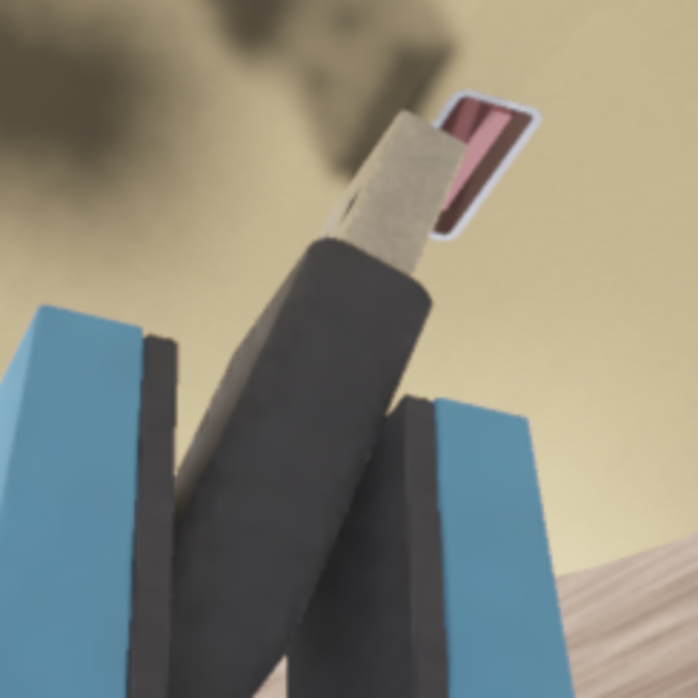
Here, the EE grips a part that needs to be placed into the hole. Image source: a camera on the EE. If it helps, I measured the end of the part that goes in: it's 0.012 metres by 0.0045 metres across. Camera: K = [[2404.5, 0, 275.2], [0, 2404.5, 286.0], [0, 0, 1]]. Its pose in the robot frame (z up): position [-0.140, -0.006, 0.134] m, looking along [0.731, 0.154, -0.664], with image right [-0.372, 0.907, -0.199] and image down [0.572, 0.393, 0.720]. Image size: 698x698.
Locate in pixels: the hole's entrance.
(454, 167)
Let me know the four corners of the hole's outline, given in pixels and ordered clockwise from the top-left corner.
(461, 93), (536, 114), (448, 236), (377, 217)
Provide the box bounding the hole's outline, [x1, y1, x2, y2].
[377, 93, 536, 236]
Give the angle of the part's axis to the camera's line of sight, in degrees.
50.1°
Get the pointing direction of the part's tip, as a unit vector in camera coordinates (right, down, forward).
[0.35, -0.73, 0.59]
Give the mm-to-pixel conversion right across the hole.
16.3
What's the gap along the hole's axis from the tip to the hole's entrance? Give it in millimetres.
2.6 mm
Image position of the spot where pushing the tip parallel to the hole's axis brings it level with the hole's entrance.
(397, 147)
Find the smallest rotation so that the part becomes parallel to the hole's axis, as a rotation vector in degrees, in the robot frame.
[-19, -6, 1]
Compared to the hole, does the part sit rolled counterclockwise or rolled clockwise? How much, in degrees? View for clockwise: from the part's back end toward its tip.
Counterclockwise, 0.7°
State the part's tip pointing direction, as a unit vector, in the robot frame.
[-0.11, 0.12, -0.99]
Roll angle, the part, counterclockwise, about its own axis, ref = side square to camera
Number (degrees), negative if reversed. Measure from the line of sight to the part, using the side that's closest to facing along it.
-7.6
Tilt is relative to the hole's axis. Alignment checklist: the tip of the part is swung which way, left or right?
right
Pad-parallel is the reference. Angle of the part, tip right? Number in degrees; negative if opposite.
+18.9
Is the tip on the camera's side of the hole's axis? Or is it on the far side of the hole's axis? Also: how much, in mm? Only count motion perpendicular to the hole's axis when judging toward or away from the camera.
Camera's side, 2.2 mm
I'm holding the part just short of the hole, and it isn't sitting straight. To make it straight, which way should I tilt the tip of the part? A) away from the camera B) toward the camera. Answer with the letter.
B
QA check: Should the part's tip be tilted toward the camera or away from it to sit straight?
The tip should be tilted 2.7° toward the camera.
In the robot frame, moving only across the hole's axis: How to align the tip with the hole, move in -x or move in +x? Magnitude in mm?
+x, 0.4 mm
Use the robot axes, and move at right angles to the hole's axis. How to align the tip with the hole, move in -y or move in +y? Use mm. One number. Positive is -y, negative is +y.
-4.0
